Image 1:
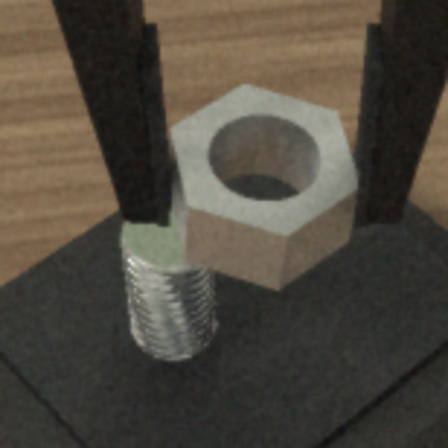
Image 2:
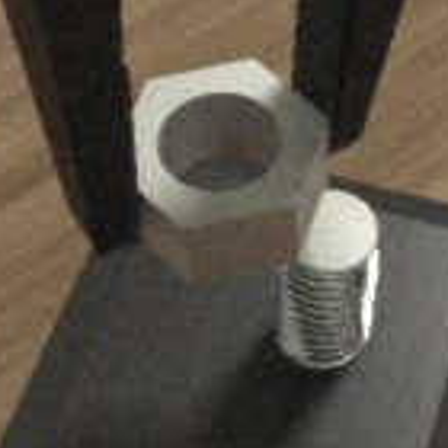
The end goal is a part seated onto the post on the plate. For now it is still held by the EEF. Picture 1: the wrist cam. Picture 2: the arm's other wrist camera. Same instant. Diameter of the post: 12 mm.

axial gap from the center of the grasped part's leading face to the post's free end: 8 mm
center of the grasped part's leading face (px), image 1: [257, 215]
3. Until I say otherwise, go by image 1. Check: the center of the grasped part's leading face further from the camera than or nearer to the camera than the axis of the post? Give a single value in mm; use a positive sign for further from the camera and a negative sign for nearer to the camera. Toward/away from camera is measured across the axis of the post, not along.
-4
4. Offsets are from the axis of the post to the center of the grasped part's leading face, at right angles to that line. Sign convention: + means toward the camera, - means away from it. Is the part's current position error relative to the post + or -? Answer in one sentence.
The error is +.
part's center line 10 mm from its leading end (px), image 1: [264, 158]
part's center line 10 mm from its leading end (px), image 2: [219, 142]
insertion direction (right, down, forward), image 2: [0.02, 0.52, 0.85]
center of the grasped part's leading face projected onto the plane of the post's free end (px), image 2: [227, 246]
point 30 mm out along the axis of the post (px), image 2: [343, 34]
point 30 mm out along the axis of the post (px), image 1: [156, 51]
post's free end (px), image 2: [327, 228]
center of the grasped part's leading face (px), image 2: [226, 201]
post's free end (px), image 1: [168, 231]
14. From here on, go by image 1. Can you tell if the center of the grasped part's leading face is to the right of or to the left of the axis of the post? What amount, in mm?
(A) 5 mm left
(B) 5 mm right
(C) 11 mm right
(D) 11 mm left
C
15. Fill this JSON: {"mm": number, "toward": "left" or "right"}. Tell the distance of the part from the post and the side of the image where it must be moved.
{"mm": 11, "toward": "left"}
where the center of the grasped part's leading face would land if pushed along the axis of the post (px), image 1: [255, 256]
